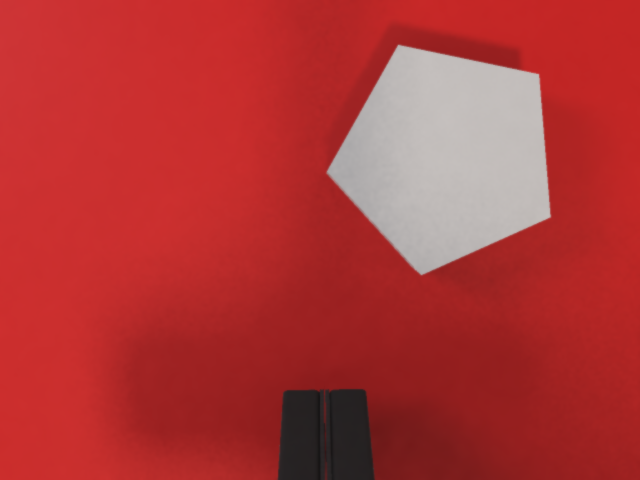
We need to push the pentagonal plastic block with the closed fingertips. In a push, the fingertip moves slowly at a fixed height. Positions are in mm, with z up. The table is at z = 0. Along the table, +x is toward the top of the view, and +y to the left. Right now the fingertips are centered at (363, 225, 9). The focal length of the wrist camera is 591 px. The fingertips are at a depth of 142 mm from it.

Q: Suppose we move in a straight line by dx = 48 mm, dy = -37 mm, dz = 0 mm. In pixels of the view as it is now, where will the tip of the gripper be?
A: (484, 222)

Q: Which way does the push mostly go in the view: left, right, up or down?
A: up

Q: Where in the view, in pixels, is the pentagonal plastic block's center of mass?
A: (440, 159)

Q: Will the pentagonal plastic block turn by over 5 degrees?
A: Yes.

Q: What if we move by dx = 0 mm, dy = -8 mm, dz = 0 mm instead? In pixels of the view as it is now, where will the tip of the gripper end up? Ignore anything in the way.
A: (359, 423)

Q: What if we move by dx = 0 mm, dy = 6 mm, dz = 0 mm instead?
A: (301, 423)
